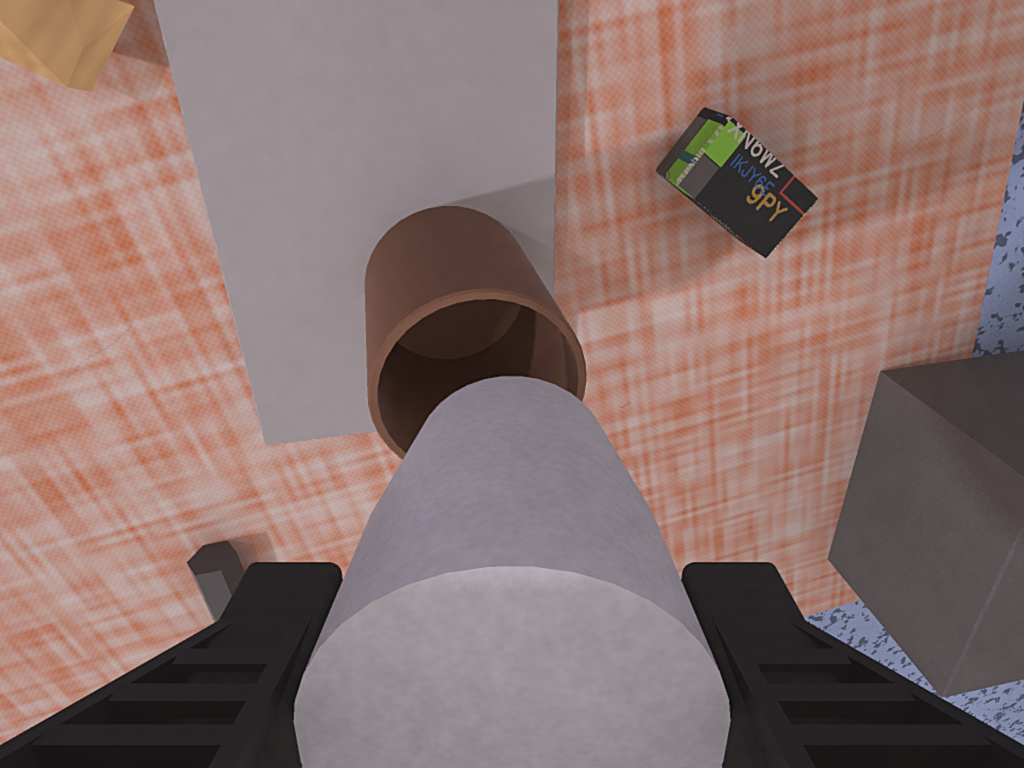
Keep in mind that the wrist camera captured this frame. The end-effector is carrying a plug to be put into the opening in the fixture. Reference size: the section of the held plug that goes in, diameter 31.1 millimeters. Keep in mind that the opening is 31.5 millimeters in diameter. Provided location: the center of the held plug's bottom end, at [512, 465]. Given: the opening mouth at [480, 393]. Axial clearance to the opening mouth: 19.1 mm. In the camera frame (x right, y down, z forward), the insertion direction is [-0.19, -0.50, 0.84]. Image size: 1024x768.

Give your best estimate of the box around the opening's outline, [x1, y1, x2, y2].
[377, 299, 577, 474]

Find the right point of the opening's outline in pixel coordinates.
[576, 362]

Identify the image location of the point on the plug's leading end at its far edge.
[533, 543]

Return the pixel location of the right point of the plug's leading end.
[607, 443]

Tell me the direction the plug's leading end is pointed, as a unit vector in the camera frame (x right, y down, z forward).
[0.00, -0.40, 0.92]

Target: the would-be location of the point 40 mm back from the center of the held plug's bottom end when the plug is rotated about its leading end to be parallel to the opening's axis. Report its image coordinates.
[607, 761]

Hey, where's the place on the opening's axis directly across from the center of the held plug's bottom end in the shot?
[503, 467]

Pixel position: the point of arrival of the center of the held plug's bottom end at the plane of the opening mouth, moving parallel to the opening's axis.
[488, 391]

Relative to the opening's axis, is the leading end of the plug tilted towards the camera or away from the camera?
Away

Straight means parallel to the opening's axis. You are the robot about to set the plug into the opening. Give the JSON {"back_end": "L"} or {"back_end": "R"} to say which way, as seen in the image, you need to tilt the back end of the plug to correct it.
{"back_end": "R"}

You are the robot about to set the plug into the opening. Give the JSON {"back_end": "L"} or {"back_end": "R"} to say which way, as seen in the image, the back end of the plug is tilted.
{"back_end": "L"}
